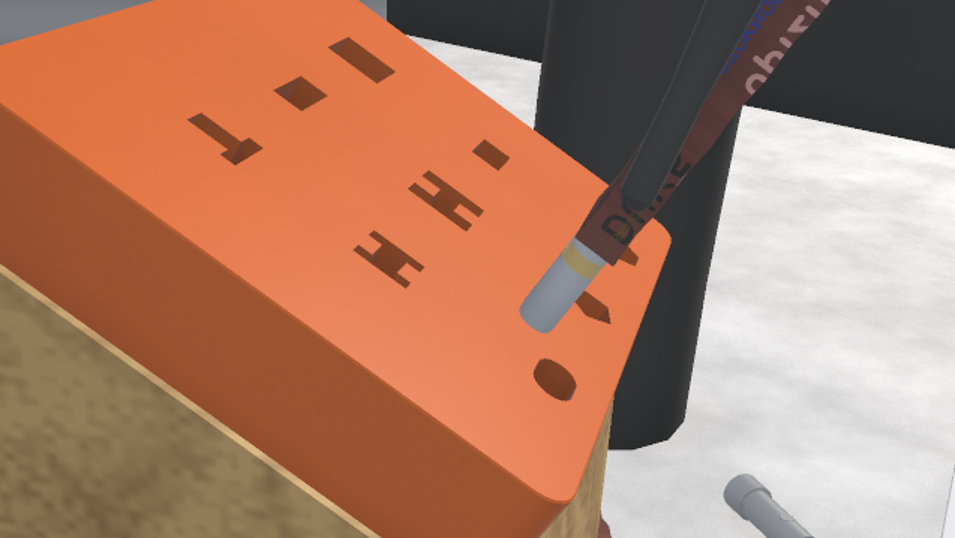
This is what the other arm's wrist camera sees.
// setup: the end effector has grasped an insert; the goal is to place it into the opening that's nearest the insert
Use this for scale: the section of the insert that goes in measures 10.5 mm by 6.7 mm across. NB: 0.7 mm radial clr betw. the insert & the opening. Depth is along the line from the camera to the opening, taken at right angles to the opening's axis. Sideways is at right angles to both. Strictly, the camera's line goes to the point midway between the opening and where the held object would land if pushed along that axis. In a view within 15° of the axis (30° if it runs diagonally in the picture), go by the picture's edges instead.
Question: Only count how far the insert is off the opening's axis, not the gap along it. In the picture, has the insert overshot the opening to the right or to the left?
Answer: It has overshot to the left.
